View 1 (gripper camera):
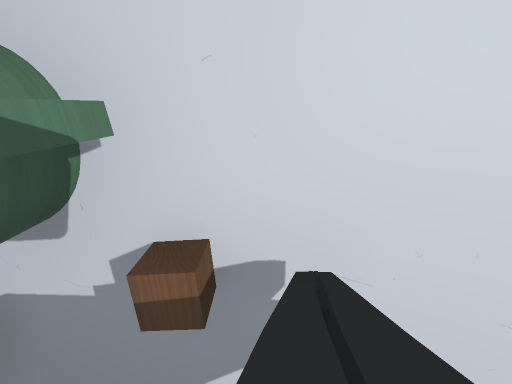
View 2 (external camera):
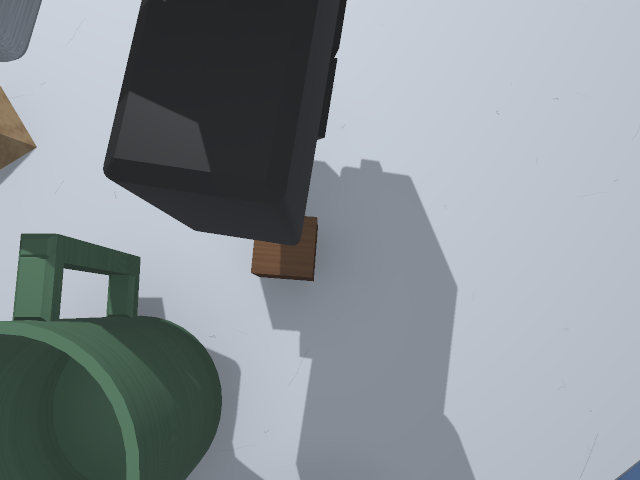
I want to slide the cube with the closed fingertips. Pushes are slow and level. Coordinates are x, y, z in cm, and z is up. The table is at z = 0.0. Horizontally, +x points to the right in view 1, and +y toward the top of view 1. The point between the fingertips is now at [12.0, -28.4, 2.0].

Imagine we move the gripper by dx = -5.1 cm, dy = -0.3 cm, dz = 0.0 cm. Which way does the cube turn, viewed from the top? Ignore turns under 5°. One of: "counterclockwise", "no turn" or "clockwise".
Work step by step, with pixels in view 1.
The push goes from [312, 284] to [193, 288].
In view 1, it goes mostly left.
The center of mass is at [177, 282]. Projected to the push's height, it's at [172, 290].
The push's line passes through the center of mass.
Pushing left, through the center of mass, slides it with almost no turn.
Answer: no turn
